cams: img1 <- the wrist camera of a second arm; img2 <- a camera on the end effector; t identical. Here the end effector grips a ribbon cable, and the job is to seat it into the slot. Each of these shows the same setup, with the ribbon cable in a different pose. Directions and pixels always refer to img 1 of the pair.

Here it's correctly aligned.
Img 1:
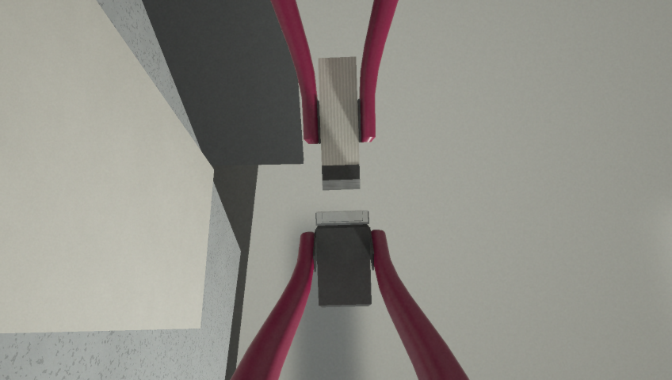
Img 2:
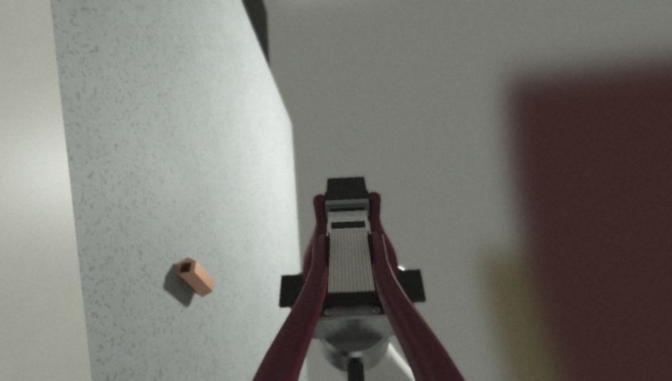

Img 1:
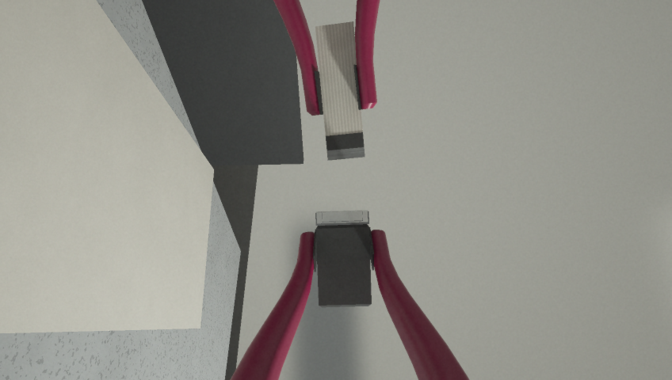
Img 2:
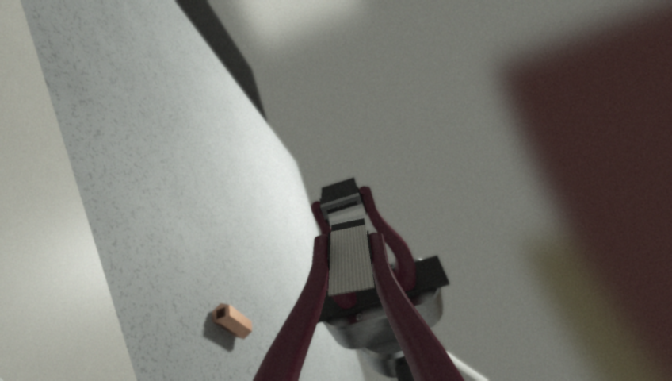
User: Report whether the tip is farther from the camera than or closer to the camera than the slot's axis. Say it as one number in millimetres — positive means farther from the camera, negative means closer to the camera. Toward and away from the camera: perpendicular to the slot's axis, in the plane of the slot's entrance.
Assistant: 1.8
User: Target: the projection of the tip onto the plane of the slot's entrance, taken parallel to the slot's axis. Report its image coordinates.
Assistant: (348, 210)

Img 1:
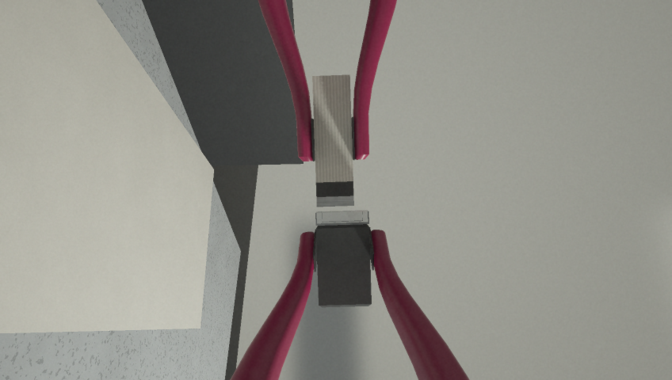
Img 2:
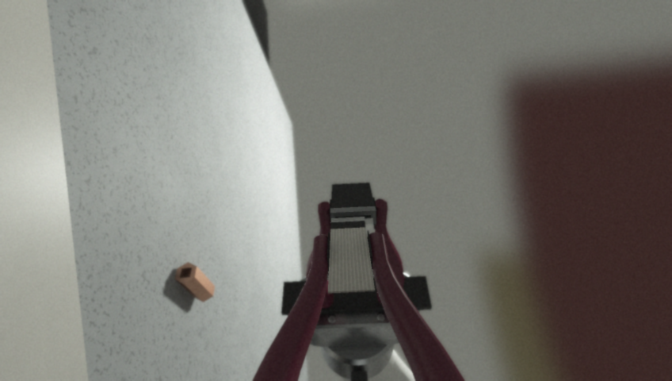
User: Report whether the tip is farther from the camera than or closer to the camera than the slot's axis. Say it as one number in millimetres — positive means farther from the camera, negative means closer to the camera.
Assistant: 1.2
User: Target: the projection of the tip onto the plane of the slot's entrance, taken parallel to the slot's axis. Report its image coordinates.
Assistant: (335, 211)
